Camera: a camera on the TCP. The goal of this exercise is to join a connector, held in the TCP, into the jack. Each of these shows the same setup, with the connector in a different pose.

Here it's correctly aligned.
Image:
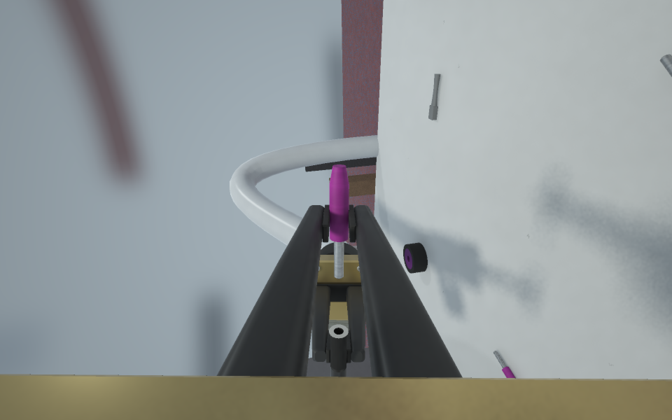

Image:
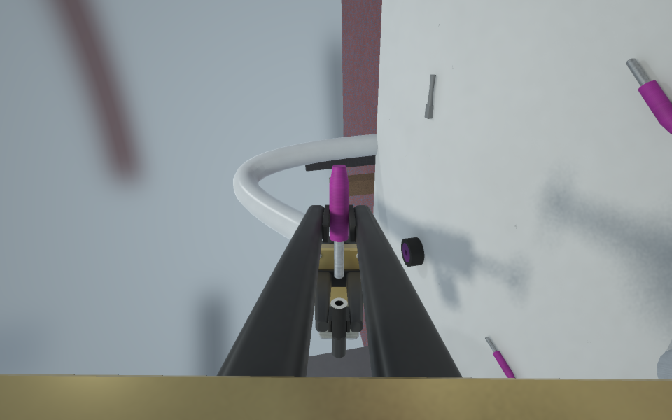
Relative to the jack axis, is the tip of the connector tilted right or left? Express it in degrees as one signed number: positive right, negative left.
0
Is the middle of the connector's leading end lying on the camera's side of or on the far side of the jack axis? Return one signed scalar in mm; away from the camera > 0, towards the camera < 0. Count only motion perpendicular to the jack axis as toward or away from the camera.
-19.8
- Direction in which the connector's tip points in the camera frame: [0.00, 0.94, 0.34]

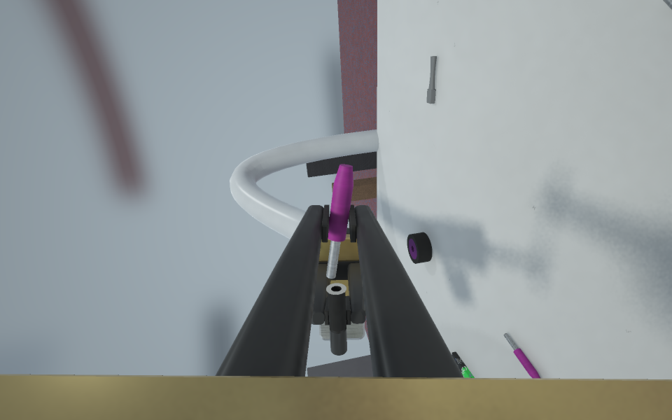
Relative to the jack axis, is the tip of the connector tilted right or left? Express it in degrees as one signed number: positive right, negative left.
-9
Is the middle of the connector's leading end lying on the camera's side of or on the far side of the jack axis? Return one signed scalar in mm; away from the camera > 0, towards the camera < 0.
-1.2
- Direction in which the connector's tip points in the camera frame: [-0.13, 0.94, 0.32]

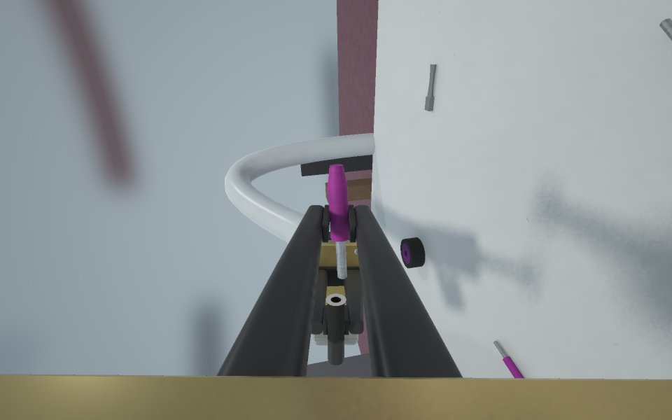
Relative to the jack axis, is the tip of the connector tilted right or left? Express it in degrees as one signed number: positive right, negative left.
3
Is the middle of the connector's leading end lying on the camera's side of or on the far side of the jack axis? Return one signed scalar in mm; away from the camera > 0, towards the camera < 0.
-0.4
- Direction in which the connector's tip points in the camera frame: [0.05, 0.95, 0.32]

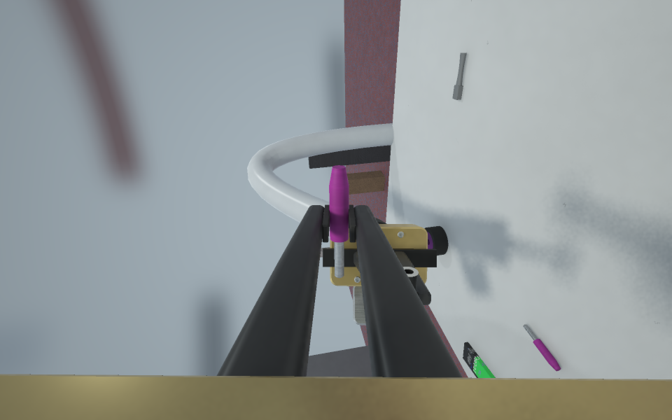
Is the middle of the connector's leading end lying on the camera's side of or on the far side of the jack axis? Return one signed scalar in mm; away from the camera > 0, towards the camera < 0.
-14.6
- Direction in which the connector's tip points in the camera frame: [0.01, 0.93, 0.38]

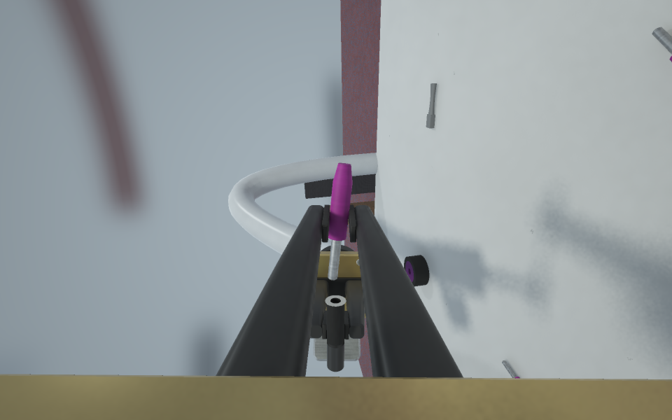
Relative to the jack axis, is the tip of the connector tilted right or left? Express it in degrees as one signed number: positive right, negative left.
-6
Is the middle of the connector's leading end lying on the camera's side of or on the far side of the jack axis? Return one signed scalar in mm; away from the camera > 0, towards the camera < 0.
-0.1
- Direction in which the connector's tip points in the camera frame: [-0.10, 0.96, 0.25]

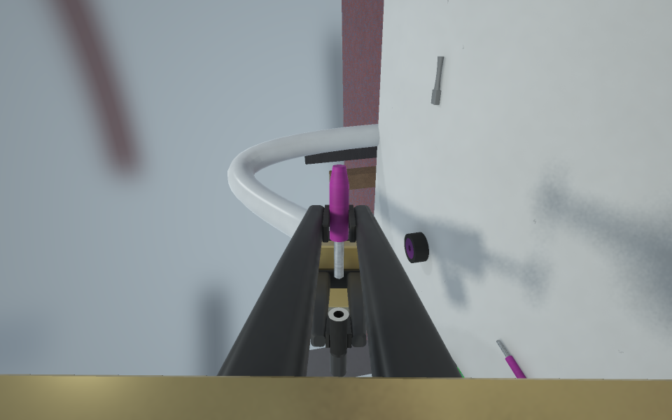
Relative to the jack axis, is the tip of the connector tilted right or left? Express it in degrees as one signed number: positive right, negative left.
0
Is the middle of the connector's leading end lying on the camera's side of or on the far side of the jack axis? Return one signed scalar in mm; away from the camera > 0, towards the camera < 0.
4.2
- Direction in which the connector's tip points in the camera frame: [0.00, 0.94, 0.34]

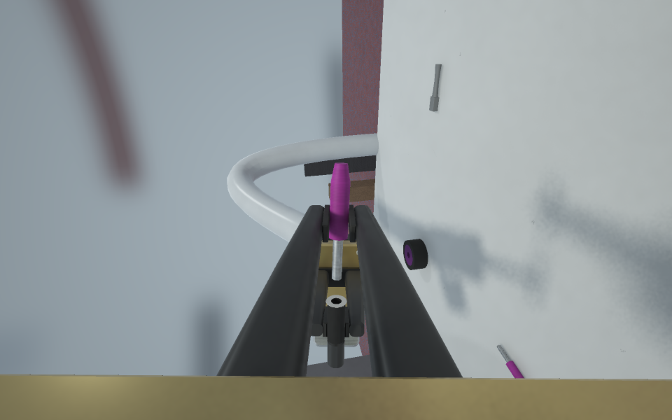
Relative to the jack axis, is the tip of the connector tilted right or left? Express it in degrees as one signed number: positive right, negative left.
-2
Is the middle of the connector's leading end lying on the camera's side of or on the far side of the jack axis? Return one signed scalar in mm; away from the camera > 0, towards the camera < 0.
0.1
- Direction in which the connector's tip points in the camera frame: [-0.04, 0.97, 0.24]
